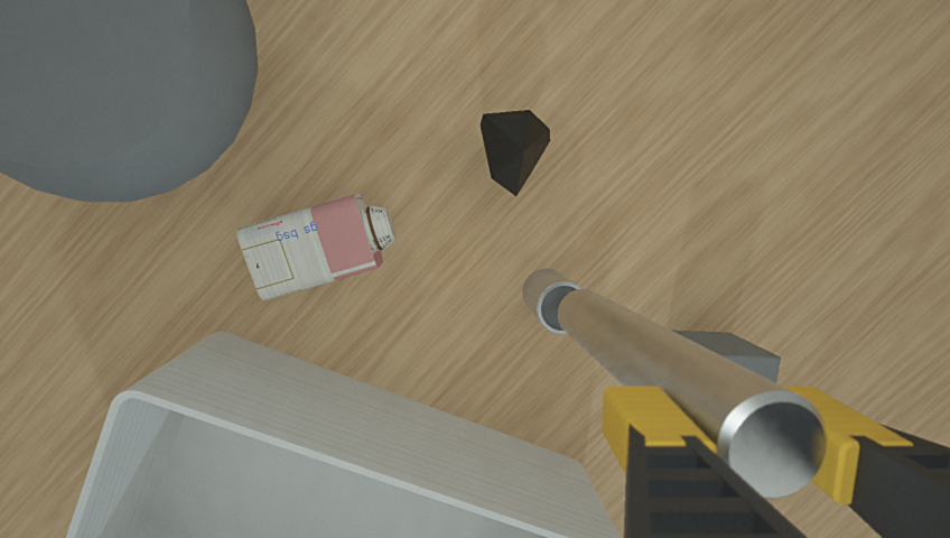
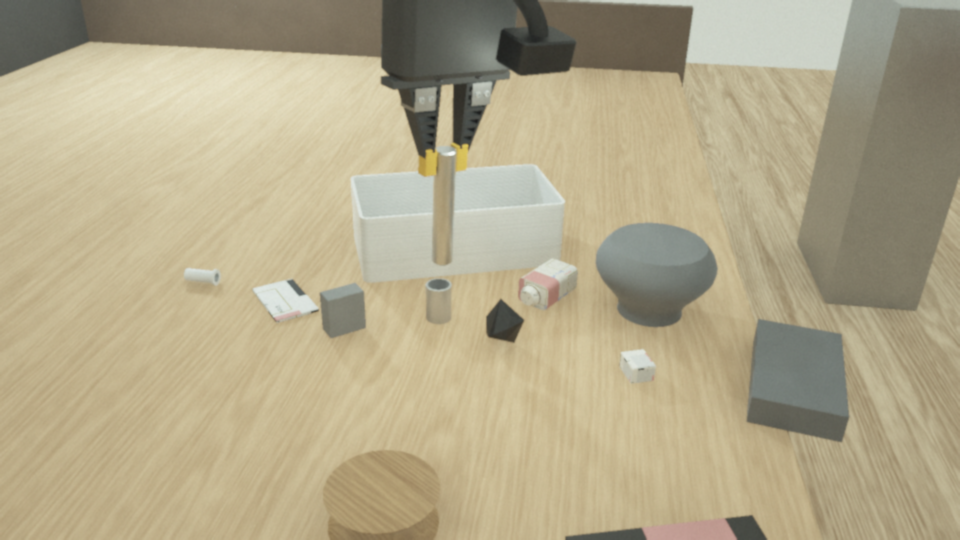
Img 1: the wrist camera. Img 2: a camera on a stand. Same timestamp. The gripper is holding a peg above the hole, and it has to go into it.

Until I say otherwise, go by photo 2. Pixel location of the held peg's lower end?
(442, 261)
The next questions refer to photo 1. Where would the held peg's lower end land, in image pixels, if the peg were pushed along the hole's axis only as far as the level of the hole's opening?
(563, 297)
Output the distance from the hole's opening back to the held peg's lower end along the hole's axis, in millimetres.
23.3 mm
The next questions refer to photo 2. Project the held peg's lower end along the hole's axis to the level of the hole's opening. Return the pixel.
(442, 286)
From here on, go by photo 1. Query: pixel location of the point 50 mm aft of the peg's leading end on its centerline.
(643, 356)
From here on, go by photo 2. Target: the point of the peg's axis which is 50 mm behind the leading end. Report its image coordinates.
(443, 204)
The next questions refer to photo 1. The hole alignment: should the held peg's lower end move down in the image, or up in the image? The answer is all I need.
Down
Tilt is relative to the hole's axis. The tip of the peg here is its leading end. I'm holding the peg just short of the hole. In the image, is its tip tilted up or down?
Down
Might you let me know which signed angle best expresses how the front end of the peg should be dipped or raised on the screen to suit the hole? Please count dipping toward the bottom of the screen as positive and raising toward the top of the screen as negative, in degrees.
-2.7°
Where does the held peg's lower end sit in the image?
(581, 312)
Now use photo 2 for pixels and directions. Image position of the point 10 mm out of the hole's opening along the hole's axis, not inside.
(438, 273)
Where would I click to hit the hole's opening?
(438, 284)
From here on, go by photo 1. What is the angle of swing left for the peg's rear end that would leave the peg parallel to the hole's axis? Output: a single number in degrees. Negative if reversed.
-0.2
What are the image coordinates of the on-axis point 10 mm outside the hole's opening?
(571, 315)
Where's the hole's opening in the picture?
(563, 308)
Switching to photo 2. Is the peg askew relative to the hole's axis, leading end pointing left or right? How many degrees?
Left, 1.7°
